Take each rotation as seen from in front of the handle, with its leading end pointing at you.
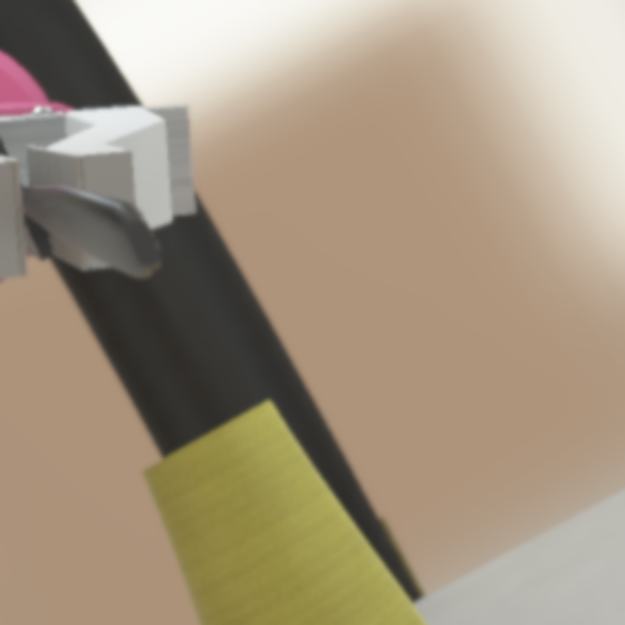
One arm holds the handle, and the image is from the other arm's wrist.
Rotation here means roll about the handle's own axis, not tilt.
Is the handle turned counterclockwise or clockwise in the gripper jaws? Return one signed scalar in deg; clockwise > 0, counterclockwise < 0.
-21
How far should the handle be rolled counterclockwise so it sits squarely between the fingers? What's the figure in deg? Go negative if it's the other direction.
-21
